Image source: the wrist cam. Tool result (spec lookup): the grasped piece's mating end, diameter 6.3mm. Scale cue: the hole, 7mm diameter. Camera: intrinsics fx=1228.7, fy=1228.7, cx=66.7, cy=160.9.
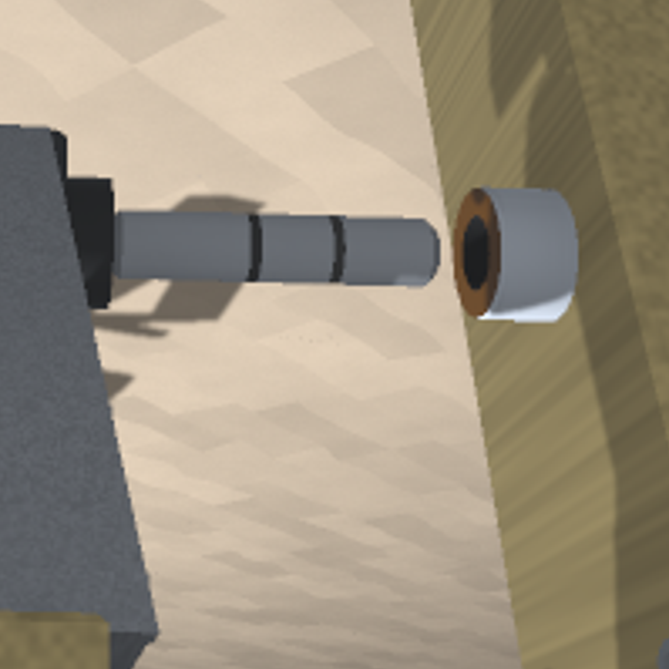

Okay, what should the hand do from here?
It's lined up and straight, so push it straight in.
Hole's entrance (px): (476,252)
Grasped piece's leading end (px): (432,252)
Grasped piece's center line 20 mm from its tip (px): (217,246)
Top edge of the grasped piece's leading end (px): (432,228)
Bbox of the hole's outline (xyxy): [462, 215, 490, 290]
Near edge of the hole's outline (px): (490,253)
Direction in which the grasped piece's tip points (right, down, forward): [1.00, 0.03, 0.04]
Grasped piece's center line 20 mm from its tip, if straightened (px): (217,246)
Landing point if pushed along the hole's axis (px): (476,254)
